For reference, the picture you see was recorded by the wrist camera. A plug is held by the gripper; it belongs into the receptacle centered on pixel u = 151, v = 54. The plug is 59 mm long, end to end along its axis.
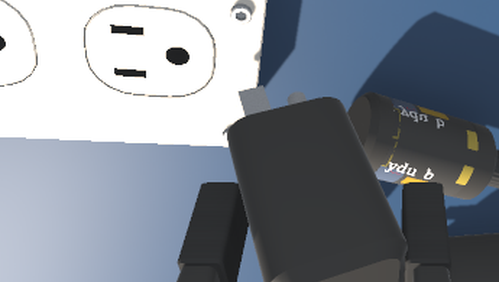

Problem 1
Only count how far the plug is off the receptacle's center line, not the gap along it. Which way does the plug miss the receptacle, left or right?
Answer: right
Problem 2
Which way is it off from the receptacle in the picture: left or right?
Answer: Right
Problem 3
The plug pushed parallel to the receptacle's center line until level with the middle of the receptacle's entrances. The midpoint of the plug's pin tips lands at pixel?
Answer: (273, 94)
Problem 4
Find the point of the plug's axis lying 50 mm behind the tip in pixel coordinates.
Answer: (331, 266)
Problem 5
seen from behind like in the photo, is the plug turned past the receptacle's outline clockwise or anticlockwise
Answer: anticlockwise
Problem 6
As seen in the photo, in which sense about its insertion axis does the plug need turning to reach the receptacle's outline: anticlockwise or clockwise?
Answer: clockwise
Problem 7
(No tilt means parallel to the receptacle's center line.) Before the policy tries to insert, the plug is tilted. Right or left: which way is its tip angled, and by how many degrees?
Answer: Left, 12.7 degrees
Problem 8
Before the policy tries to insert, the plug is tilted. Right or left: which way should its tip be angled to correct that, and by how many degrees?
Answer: Right, 12.7 degrees
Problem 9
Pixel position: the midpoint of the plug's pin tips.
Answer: (273, 102)
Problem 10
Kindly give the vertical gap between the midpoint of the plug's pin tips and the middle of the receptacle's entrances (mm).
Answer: 3 mm
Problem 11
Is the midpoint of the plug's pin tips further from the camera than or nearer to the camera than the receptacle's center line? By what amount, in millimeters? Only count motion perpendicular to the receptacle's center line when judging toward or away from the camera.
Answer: Further, 9 mm
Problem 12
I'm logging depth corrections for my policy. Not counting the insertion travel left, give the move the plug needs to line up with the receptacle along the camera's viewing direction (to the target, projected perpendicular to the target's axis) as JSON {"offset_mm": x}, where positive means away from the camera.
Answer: {"offset_mm": -9}
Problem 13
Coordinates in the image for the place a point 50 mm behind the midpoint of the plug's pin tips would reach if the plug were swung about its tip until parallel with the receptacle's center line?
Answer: (277, 270)
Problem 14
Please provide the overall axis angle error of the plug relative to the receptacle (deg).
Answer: 12.8°
